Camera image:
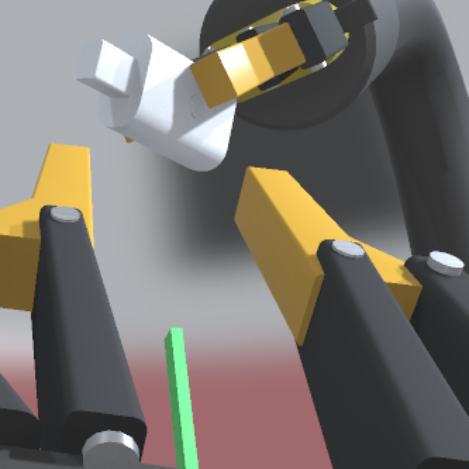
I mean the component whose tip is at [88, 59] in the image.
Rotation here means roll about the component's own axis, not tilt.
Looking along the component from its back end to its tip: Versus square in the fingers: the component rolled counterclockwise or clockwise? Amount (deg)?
counterclockwise, 23.0°
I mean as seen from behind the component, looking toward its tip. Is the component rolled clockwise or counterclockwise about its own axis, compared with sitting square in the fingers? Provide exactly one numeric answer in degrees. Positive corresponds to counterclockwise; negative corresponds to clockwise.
23.0
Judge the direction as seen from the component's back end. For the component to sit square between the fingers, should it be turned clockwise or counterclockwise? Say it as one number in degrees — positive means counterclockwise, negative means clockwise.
-23.0
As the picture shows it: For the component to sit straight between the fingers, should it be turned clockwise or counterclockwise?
counterclockwise
